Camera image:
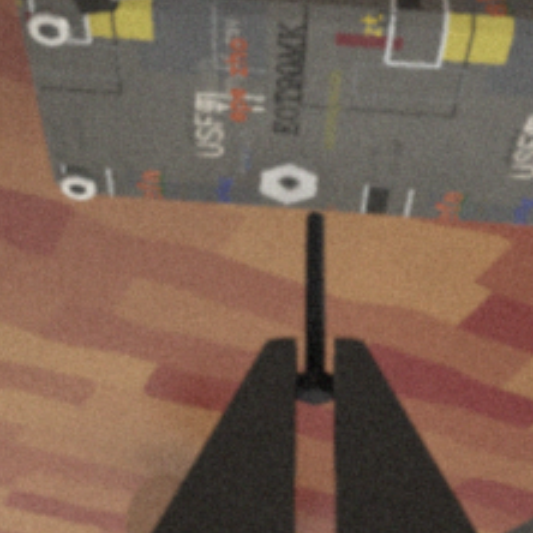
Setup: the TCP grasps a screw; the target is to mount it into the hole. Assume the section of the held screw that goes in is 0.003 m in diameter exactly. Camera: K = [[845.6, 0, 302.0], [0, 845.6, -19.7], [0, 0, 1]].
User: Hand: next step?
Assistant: Shift the screw 5 mm left and 7 mm farther from the camera. Then slide it straight in.
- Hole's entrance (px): (288, 184)
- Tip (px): (315, 216)
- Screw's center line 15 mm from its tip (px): (315, 310)
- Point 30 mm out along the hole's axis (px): (275, 361)
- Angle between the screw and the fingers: 0 degrees
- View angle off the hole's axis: 52 degrees
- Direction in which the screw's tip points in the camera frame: [0.01, -0.64, 0.77]
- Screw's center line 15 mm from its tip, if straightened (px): (311, 309)
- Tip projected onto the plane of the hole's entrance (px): (317, 156)
